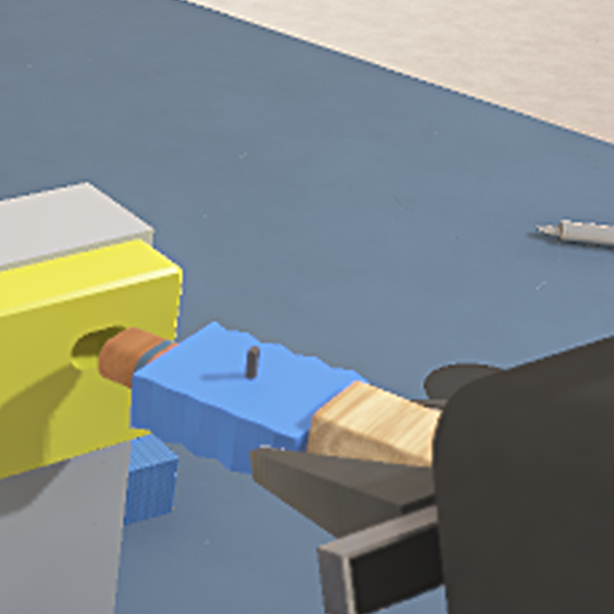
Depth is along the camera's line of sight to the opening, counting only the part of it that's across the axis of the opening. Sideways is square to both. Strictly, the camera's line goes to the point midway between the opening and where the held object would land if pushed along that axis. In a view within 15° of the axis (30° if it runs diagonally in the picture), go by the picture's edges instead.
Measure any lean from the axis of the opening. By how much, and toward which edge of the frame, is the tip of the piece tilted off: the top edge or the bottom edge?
17° toward the bottom edge
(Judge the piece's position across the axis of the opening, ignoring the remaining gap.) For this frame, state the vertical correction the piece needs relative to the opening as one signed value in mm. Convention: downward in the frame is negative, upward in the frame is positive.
-2 mm
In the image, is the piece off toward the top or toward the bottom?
Top
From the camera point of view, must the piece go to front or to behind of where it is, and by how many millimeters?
To behind, 3 mm
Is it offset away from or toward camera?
Toward
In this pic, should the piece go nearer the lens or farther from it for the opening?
Farther
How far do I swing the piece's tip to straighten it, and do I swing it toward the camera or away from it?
13°, away from the camera
